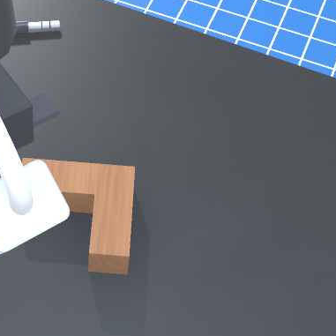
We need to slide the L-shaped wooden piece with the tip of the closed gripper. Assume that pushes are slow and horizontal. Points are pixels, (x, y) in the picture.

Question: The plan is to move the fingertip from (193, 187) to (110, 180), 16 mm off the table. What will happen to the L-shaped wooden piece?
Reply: It slides, and turns counterclockwise by about 25° (seen from above).
